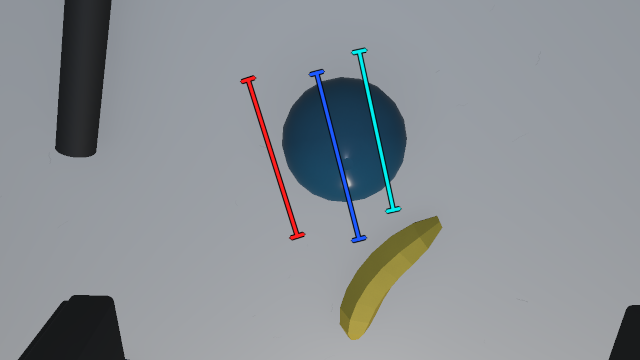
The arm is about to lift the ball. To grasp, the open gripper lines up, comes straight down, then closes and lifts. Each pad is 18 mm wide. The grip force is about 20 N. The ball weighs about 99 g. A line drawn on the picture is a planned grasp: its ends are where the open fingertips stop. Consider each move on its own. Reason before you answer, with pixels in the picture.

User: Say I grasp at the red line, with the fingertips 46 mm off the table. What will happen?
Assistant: Open fingertips: (248, 79) and (297, 236)
Way in: clear.
The fingers overlap it by 4 mm from their tips.
They only catch its edge, so the first finger pushes it aside.
Answer: A finger catches its edge, and pushes it aside.

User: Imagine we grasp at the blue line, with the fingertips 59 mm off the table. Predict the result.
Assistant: Open fingertips: (316, 72) and (359, 239)
Way in: clear.
The fingers overlap it by 9 mm from their tips.
They meet a corner or a slope.
That's too steep for friction to hold.
Answer: It slips out of the fingers as they lift.
